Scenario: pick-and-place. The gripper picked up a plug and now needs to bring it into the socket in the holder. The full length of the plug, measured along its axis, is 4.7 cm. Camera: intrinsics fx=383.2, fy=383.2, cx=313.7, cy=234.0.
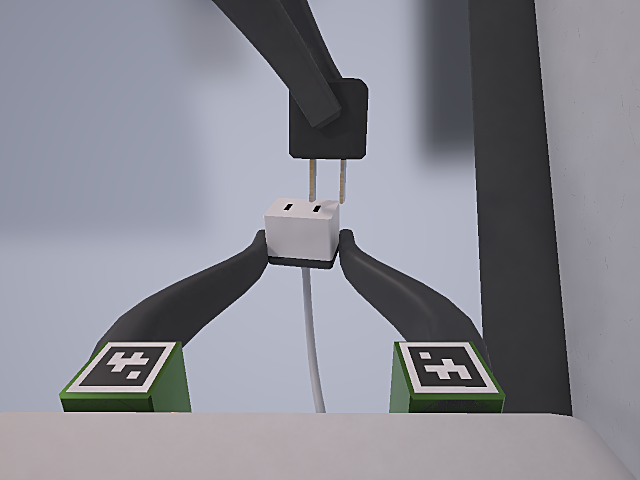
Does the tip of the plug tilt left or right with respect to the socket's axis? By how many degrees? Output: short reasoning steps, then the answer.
Tip at [327, 202]
30 mm back along its center line: [328, 128]
If it were straight, that would be at [325, 129]
The difference has a component of 4.1 px right
At about 2.54 px/mm, that's 4.1 / 2.54 = 1.6 mm
Its tail end leans asin(1.6 / 30) = 3° that way, so its tip points left
Answer: Left, 3°

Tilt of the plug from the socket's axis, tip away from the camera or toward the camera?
Toward

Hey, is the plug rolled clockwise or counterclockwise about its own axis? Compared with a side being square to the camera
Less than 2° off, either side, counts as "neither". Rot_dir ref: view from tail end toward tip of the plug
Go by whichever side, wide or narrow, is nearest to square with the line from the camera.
Clockwise

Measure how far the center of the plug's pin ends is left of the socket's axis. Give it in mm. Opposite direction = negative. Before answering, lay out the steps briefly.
Tip at [327, 202], socket at [302, 207]
Gap along the axis ≈ 2.9 mm
Pushed straight in, it lands at [327, 208]
Its miss has a component of 25.0 px right
Scale that way ≈ 2.35 px/mm
Offset = 25.0 / 2.35 = 10.6 mm
Answer: -10.6

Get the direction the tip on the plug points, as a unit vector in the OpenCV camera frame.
[-0.01, 0.98, 0.22]

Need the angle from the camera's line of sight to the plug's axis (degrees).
82°

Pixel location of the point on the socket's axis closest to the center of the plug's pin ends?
[302, 201]
